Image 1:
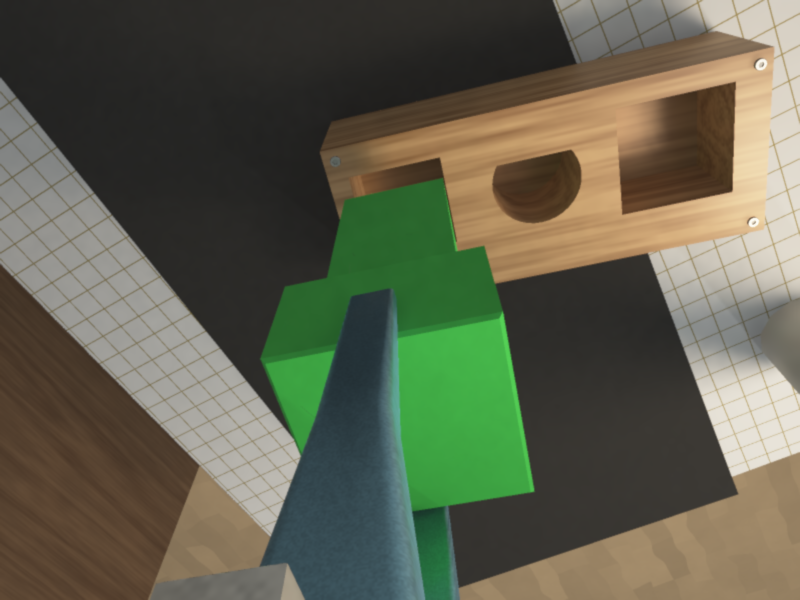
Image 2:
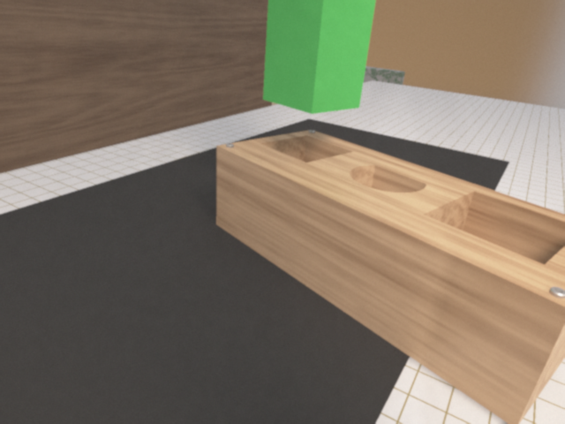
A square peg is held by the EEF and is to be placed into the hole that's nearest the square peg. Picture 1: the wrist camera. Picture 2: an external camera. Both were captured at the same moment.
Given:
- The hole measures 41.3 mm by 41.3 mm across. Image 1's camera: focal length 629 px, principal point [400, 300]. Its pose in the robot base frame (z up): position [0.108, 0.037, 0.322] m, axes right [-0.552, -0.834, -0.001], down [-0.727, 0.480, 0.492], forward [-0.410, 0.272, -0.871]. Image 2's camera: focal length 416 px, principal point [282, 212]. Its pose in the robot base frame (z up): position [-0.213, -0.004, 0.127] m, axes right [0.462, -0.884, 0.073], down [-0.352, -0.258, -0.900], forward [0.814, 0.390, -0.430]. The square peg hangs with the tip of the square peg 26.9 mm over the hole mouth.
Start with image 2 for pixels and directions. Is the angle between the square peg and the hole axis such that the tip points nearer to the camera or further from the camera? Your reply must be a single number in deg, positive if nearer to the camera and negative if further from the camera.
0
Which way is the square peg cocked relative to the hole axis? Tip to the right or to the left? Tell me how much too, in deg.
0°
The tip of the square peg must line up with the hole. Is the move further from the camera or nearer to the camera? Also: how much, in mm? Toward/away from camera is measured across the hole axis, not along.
Nearer, 0.1 mm
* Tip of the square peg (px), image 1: [404, 234]
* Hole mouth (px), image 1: [404, 210]
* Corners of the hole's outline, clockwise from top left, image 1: [348, 177], [440, 157], [457, 241], [371, 259]
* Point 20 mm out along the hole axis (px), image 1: [404, 227]
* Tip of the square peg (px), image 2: [311, 103]
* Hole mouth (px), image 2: [306, 147]
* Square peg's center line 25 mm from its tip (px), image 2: [315, 59]
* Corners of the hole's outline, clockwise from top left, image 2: [259, 143], [306, 135], [353, 151], [306, 162]
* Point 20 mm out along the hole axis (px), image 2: [309, 115]
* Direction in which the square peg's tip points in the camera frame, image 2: [-0.07, 0.90, 0.43]
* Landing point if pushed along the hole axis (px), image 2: [306, 147]
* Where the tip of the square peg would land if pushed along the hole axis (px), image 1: [404, 210]
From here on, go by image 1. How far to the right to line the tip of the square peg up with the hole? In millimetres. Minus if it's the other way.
0.1
